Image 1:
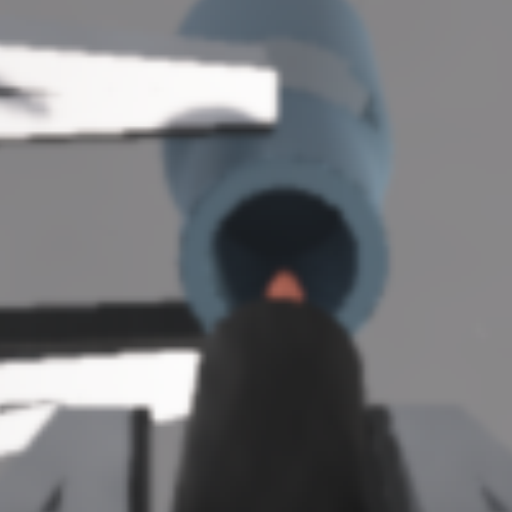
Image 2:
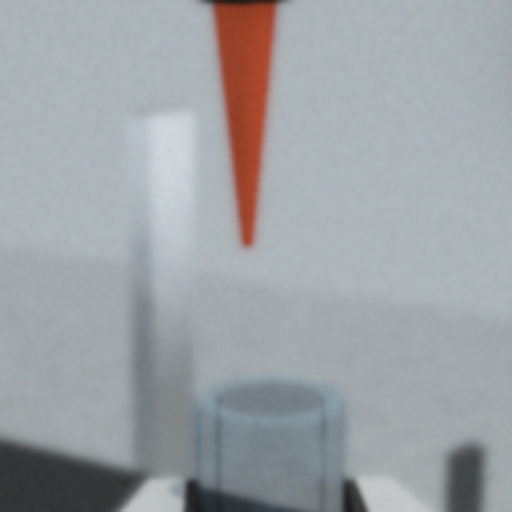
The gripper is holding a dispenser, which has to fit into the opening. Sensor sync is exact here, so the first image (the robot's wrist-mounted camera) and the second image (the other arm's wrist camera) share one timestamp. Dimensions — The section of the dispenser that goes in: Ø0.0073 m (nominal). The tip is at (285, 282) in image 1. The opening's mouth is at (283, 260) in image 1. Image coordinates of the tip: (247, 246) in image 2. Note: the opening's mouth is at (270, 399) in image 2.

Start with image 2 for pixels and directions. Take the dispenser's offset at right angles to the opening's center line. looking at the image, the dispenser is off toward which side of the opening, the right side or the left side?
the left side

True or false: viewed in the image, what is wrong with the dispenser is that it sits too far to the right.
False

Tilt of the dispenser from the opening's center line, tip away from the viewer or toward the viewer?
away

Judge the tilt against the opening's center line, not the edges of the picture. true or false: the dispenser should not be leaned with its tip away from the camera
true
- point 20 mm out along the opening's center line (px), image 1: (287, 322)
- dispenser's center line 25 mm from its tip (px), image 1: (279, 366)
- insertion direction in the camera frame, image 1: [0.00, -0.17, 0.99]
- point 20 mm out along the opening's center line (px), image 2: (271, 231)
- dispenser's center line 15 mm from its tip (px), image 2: (246, 115)
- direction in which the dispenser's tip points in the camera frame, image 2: [0.02, 0.96, 0.29]
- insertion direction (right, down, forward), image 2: [0.00, 0.96, 0.26]
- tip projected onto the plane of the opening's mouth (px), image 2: (247, 399)
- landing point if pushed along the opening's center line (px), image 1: (282, 229)

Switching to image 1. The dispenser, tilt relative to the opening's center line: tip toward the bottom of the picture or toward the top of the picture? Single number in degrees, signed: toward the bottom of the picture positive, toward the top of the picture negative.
+1

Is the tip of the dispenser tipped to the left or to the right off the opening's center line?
right

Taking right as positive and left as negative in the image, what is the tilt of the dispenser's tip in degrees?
2°
